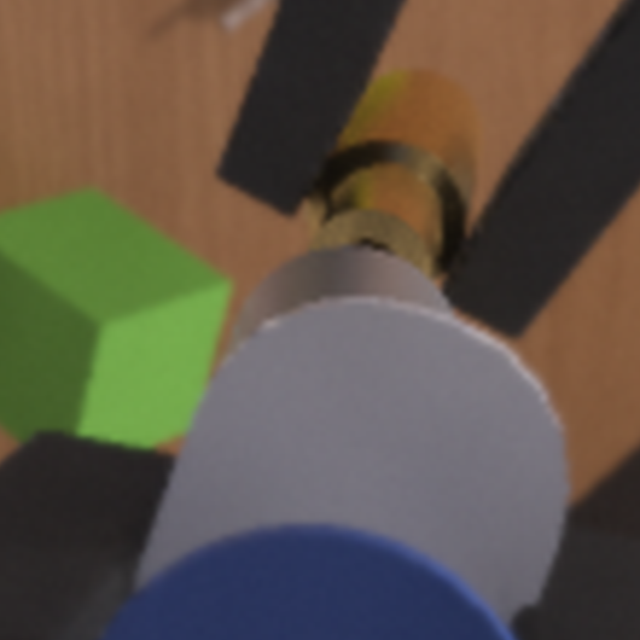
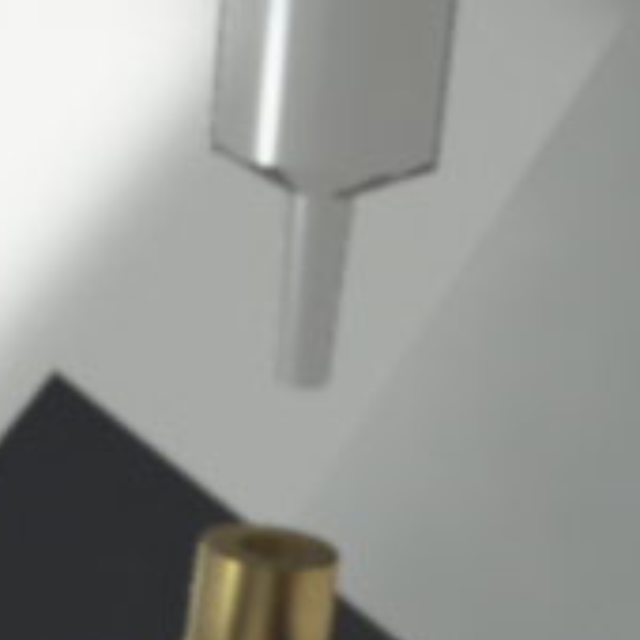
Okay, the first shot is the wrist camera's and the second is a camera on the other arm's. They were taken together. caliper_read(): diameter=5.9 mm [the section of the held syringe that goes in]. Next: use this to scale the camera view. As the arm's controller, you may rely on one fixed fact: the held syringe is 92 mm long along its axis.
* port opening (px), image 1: [367, 271]
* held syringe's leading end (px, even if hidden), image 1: [352, 303]
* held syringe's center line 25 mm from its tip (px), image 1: [344, 380]
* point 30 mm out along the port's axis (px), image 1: [332, 373]
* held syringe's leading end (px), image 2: [300, 381]
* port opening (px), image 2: [270, 546]
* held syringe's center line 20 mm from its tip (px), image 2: [323, 149]
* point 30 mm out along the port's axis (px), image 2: [319, 209]
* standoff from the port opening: 15.3 mm
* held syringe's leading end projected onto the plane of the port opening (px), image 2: [275, 552]
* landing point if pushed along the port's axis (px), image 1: [369, 256]

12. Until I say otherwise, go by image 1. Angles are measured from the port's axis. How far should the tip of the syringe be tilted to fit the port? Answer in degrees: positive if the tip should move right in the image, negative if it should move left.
+3°

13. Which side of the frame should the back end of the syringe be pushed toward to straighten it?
Left

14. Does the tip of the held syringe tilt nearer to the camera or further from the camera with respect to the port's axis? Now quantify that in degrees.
5° further

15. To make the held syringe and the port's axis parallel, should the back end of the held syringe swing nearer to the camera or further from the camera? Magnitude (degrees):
5° further

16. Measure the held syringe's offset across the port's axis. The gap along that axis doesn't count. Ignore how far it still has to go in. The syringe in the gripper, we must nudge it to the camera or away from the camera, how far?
Away from the camera, 1.4 mm.

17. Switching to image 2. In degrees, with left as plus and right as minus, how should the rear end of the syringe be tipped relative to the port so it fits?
-3°

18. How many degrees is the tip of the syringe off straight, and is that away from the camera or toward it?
5°, away from the camera

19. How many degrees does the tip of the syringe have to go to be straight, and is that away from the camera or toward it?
5°, toward the camera
